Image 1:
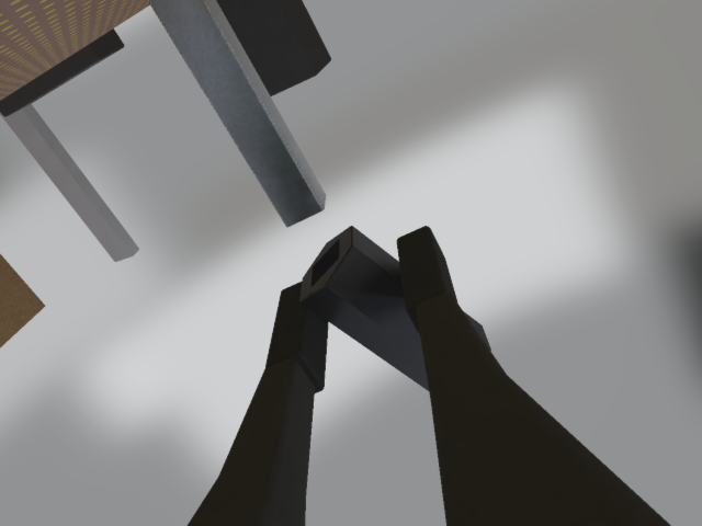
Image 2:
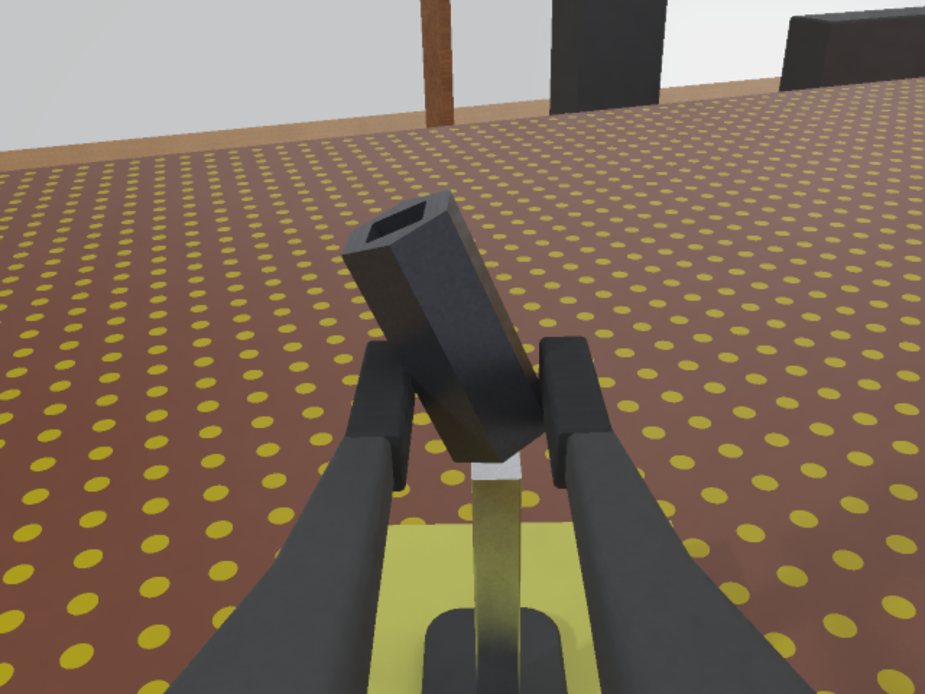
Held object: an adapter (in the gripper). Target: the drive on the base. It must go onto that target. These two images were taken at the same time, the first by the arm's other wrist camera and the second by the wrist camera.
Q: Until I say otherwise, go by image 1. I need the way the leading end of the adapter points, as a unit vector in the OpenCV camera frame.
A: [-0.76, -0.57, -0.31]

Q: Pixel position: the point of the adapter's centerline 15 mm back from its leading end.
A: (375, 299)

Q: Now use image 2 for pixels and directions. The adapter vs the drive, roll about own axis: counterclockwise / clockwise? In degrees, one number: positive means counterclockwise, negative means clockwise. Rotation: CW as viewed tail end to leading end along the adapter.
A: -1

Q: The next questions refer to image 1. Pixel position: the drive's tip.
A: (306, 210)

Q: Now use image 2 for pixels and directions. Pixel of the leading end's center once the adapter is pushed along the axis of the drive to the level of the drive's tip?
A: (501, 480)

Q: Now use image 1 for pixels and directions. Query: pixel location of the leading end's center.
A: (325, 262)

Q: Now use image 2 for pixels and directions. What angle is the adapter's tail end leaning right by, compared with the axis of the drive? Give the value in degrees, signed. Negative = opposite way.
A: -23

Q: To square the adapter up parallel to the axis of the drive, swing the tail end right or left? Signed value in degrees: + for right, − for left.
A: 23

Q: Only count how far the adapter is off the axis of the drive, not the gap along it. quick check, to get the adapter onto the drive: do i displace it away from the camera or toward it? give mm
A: away from the camera, 5 mm

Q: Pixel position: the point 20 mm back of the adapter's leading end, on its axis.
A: (455, 339)

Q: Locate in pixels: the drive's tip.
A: (495, 464)

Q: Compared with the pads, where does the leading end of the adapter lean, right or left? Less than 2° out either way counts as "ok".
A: Right

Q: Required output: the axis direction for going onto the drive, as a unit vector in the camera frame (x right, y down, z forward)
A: [0.03, 0.88, 0.47]

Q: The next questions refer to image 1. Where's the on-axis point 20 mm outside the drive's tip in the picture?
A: (347, 280)

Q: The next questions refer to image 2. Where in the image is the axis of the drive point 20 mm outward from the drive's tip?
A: (494, 374)

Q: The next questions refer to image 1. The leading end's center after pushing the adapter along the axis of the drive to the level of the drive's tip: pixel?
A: (301, 221)

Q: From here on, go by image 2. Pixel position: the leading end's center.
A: (501, 430)
